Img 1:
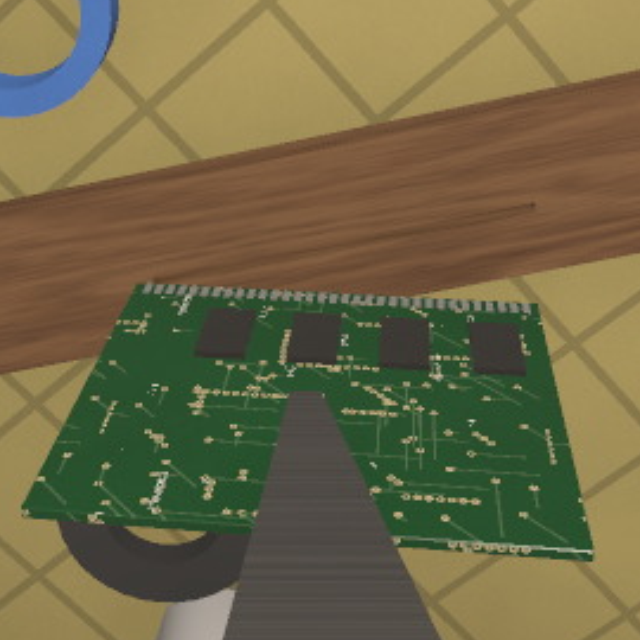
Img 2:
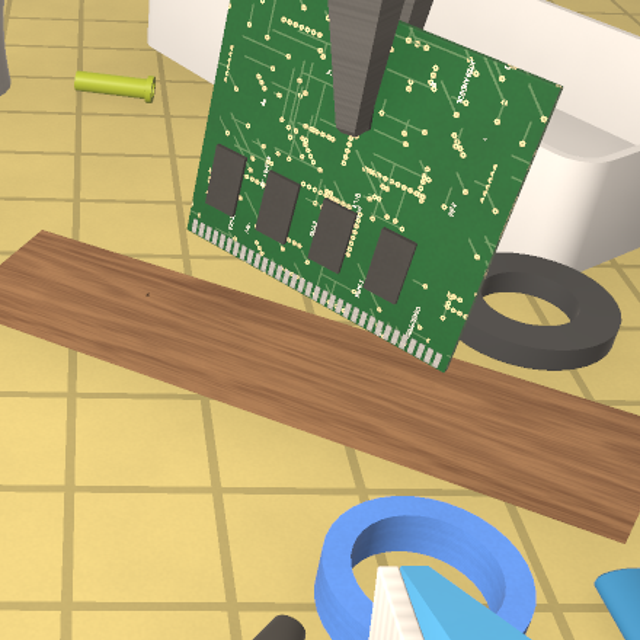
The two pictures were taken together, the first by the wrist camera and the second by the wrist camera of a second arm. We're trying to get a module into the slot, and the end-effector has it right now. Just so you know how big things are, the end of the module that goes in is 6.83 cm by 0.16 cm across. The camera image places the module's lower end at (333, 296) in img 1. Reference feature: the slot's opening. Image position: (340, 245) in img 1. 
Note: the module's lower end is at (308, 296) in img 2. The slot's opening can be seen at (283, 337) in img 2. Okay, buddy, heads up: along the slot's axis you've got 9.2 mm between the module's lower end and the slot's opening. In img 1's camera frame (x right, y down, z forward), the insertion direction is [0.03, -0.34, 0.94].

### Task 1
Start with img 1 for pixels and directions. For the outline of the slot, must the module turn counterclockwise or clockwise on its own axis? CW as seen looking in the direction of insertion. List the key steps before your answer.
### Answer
Across its leading end, its midline runs from (145, 286) to (528, 307)
Matched to the slot, that would run from (151, 324) to (527, 267)
So it's rolled about 13° clockwise
Answer: counterclockwise

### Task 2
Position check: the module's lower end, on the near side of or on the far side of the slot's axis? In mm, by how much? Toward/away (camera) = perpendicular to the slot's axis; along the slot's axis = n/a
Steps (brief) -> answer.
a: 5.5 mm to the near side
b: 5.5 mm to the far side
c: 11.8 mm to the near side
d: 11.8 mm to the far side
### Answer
Img 1: leading end at (333, 296), slot at (340, 245)
Img 2: leading end at (308, 296), slot at (283, 337)
Let g be the gap along the axis, d the offset away from img 1's camera, and s the offset to the right in img 1
s ≈ -2.0 mm
In img 1 it looks 8.6 mm out along the axis: 0.39 g + 0.92 d + 0.01 s = 8.6
In img 2 it looks 10.0 mm out along the axis: 0.82 g + 0.53 d + 0.22 s = 10.0
Solving: g = 9.2 mm, d = 5.5 mm
Answer: b

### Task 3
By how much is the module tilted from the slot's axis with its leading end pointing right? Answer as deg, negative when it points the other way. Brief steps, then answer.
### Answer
Leading end at (333, 296)
20 mm back along its center line: (325, 353)
If it were straight, that would be at (337, 352)
The difference has a component of 12.1 px left
At about 6.47 px/mm, that's 12.1 / 6.47 = 1.9 mm
Its tail end leans asin(1.9 / 20) = 5° that way, so its leading end points right
Answer: 5

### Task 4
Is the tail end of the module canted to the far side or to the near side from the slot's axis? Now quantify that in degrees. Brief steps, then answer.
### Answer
If it were straight, the module would be seen about 25° from end-on
It's seen about 26° from end-on
Its tail end leans 26 - 25 = 1° to the far side, so its leading end points to the near side
Answer: 1 degree to the far side
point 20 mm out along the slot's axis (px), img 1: (345, 293)
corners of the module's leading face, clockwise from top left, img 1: (144, 282), (529, 302), (528, 311), (145, 290)
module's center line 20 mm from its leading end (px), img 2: (330, 219)
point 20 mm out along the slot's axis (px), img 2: (295, 261)
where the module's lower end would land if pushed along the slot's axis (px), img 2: (303, 329)
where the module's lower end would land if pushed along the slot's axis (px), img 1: (331, 274)

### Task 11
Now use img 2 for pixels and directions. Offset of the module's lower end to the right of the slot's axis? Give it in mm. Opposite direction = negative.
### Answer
4.0

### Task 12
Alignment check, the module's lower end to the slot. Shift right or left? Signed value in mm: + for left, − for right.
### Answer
4.0
